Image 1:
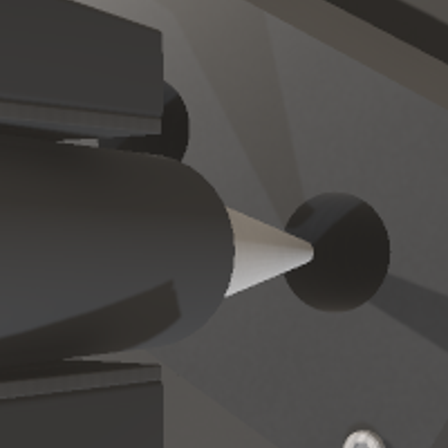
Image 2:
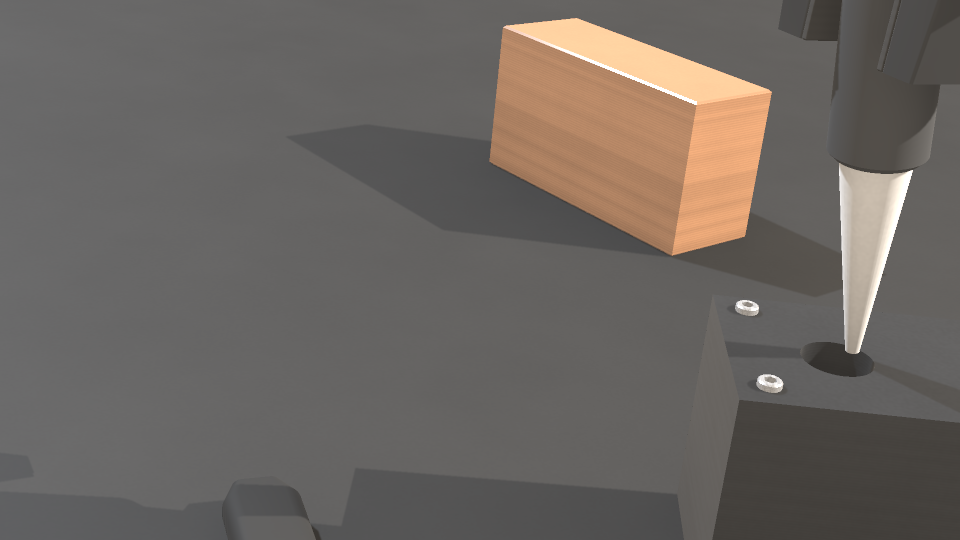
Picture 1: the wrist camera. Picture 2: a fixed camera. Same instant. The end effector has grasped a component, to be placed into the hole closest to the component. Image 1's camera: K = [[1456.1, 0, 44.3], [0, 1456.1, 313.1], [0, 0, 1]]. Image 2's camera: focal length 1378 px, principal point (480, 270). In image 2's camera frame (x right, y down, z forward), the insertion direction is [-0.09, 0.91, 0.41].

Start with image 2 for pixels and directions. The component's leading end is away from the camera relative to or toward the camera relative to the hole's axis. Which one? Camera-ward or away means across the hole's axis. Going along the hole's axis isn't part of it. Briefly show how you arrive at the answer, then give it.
Image 2: tip at (852, 350), hole at (837, 358)
Image 1: tip at (302, 252), hole at (333, 252)
Let g be the gap along the axis, d the offset away from image 2's camera, and s the offset to the right in image 2
s ≈ 2.0 mm
In image 2 it looks 2.0 mm out along the axis: 0.9 g + 0.43 d = 2.0
In image 1 it looks 0.0 mm across the axis (down is positive): 0.69 d - 0.73 s = 0.0
Solving: g = 1.2 mm, d = 2.1 mm
Final answer: Away
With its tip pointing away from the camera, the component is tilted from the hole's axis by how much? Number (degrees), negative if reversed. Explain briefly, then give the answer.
If it were straight, the component would be seen about 65° from end-on
It's seen about 60° from end-on
Its tail end leans 65 - 60 = 5° toward the camera, so its tip points away from the camera
Final answer: 5
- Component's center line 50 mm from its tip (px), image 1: (64, 251)
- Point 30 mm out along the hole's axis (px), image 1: (177, 253)
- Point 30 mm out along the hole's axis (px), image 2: (874, 193)
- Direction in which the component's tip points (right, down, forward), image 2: [0.02, 0.89, 0.46]
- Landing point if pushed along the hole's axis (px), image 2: (850, 356)
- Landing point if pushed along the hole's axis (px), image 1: (308, 252)
